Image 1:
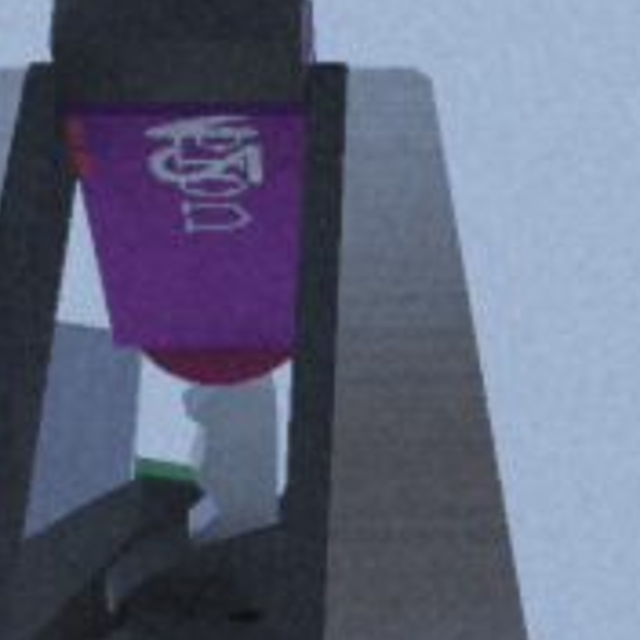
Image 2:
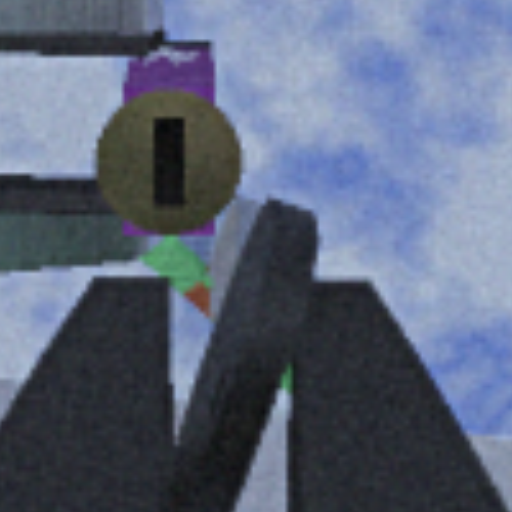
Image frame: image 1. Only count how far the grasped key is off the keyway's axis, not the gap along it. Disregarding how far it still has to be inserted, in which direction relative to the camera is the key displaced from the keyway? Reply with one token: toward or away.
away
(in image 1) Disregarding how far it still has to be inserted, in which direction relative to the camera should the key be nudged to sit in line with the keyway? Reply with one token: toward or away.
toward
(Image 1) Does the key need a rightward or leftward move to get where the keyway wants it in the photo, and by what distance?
Rightward, 0.7 mm
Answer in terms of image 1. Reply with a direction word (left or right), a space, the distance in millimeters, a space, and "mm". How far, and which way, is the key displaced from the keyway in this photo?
left 0.7 mm
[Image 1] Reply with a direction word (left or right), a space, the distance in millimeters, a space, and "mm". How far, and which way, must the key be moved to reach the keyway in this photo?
right 0.7 mm
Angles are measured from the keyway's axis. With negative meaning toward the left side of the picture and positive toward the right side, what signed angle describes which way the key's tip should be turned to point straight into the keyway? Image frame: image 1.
-2°
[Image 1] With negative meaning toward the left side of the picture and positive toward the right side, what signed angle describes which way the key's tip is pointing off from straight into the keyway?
+2°
